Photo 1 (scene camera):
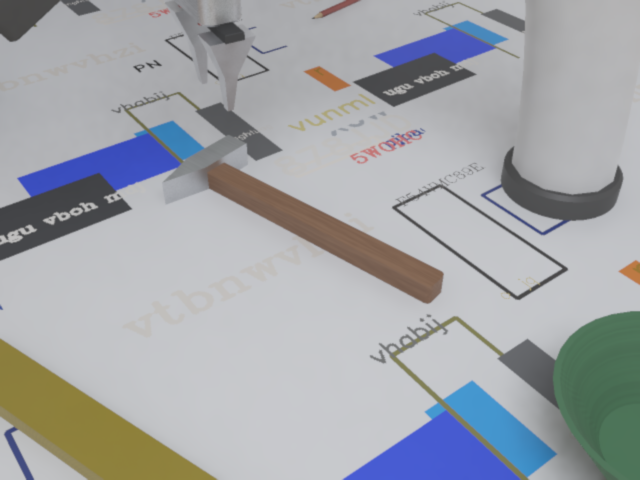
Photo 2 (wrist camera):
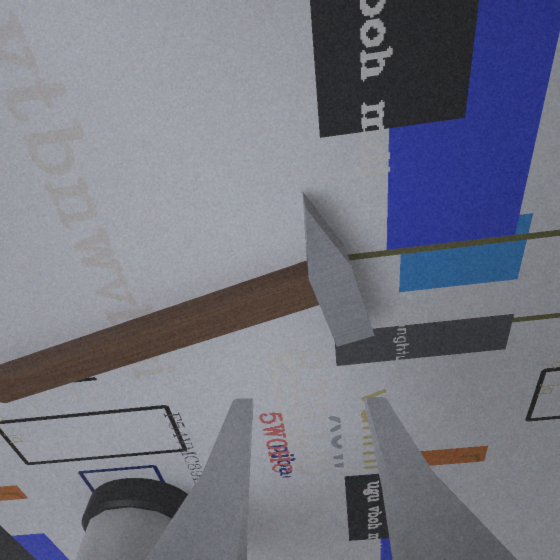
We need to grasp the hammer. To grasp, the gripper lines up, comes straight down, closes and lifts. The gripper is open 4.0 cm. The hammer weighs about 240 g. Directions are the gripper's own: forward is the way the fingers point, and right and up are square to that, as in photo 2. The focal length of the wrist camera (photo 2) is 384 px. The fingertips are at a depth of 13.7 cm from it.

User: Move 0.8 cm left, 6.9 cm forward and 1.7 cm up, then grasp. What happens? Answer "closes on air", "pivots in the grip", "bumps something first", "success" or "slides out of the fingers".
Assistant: bumps something first

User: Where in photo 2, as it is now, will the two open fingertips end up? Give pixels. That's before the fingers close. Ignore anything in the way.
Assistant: [242, 263] and [324, 262]

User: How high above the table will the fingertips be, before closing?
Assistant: 1.2 cm
